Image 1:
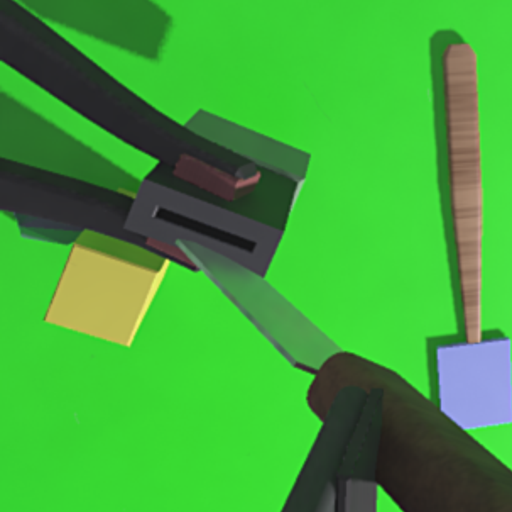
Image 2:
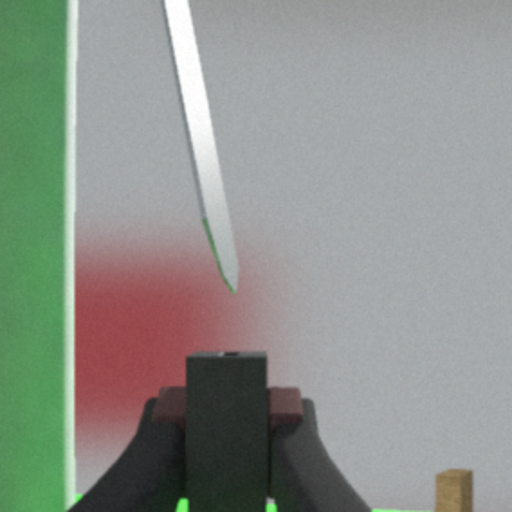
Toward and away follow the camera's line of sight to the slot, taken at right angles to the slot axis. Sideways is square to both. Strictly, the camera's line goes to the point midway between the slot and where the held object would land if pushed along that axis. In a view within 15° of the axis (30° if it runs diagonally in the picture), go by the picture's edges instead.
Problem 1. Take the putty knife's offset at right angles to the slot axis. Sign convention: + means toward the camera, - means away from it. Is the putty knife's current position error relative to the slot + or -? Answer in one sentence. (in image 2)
The error is -.

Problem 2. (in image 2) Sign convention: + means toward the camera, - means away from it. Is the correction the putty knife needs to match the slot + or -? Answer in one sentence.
The correction is +.

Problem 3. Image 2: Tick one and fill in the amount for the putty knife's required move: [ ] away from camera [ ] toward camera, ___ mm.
Toward camera, 3.1 mm

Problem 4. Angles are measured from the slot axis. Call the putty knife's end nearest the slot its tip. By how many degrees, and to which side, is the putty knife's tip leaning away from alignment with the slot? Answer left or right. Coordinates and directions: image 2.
10 degrees, right

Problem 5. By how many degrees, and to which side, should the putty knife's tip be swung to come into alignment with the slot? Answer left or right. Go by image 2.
10 degrees, left

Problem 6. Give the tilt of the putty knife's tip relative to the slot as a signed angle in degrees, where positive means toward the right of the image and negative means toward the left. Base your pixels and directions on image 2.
+10°

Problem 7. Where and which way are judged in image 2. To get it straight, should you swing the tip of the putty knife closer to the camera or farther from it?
farther

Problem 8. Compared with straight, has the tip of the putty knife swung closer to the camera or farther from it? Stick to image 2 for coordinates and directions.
closer
